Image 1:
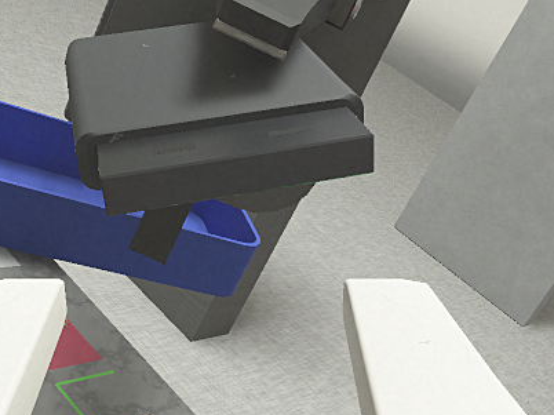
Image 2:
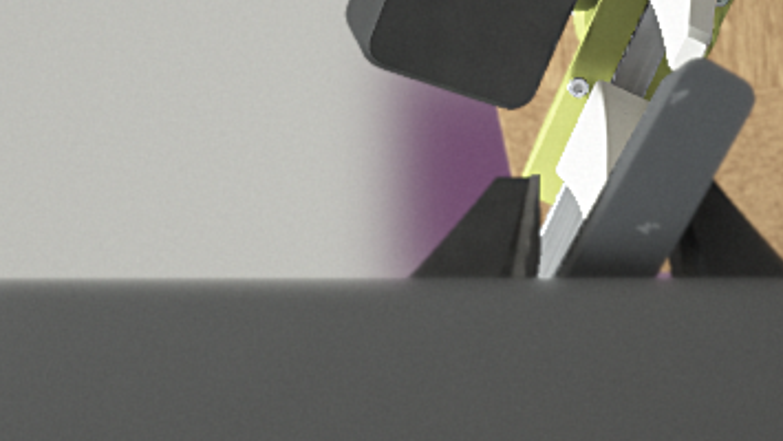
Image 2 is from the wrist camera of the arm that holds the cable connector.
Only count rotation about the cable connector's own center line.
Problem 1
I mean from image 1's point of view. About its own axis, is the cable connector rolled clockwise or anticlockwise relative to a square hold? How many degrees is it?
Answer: anticlockwise, 29°
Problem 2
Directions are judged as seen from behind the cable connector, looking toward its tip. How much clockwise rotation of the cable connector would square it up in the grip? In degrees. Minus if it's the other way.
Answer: -29
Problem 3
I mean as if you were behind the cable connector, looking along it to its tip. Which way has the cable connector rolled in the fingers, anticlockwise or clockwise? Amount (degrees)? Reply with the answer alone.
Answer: clockwise, 29°
